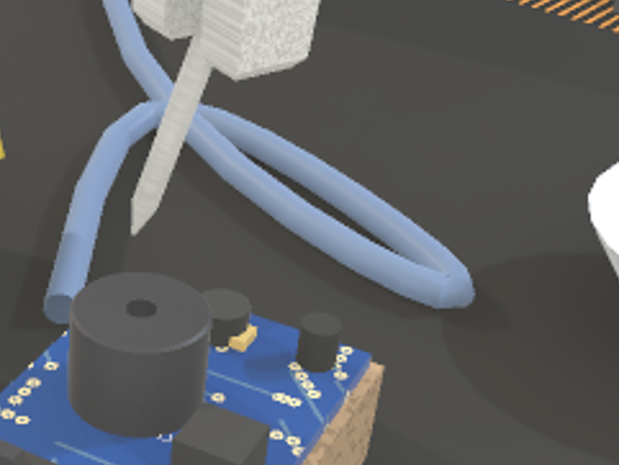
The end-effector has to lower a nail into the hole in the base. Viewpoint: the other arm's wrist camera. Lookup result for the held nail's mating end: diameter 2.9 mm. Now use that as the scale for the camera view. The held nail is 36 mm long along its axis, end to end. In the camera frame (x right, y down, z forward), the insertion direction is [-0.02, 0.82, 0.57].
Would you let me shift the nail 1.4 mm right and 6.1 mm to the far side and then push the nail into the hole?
No. Swing the nail's rear end 14° left and 7° to the far side, pivoting on its tip. Then make that move, and push it straight in.
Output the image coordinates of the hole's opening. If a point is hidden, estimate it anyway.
[141, 308]
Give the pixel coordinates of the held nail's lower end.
[133, 234]
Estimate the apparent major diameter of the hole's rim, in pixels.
32
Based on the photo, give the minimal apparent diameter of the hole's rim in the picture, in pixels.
18
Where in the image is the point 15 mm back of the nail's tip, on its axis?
[174, 125]
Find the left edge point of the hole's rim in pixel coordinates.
[125, 307]
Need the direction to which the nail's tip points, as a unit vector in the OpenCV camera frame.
[-0.25, 0.71, 0.66]
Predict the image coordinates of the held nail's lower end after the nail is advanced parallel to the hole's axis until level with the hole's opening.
[127, 336]
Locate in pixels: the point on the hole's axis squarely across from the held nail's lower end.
[147, 208]
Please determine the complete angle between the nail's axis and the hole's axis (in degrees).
16
